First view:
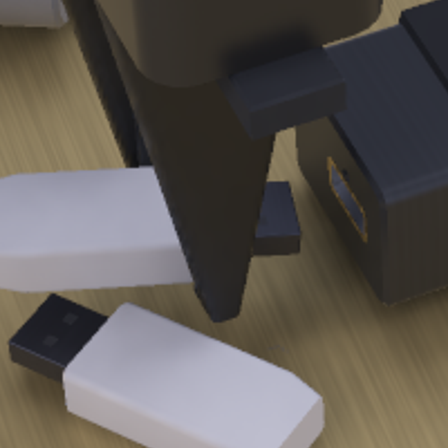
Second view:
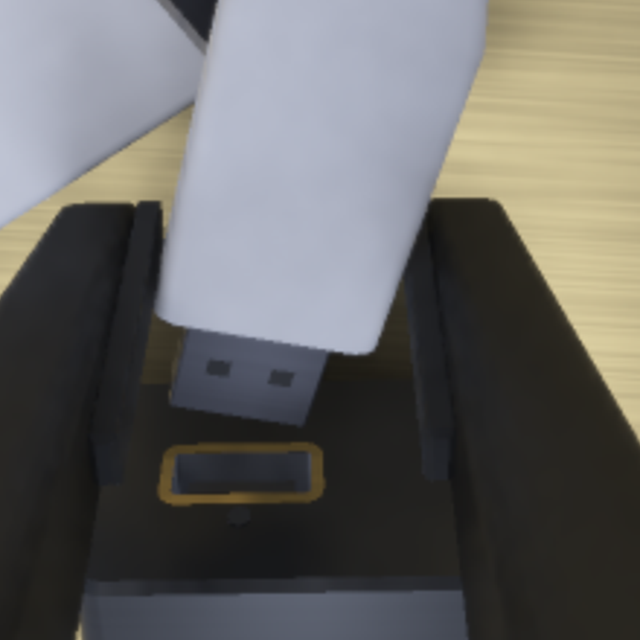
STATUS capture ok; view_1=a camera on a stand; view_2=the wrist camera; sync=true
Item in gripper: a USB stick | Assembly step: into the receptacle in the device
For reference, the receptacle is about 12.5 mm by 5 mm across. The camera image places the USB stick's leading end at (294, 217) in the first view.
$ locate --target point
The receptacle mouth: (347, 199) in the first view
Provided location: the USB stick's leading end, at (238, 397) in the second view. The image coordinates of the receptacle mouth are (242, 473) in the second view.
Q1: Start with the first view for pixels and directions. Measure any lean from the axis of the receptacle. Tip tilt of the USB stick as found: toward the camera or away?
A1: As found, the tip is tilted 4° toward the camera.
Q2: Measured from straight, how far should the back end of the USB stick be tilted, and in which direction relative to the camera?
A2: 4°, toward the camera
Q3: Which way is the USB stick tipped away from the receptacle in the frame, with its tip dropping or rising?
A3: dropping
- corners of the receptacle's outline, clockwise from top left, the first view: (331, 162), (363, 214), (364, 237), (332, 184)
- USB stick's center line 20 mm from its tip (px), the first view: (164, 224)
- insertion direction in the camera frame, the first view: [0.91, -0.31, 0.28]
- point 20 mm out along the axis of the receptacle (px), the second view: (232, 294)
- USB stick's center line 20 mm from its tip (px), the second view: (287, 229)
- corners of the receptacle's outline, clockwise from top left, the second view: (175, 453), (311, 451), (311, 492), (170, 495)
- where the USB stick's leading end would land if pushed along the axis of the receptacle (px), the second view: (242, 472)
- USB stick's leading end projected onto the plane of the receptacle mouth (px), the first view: (347, 199)
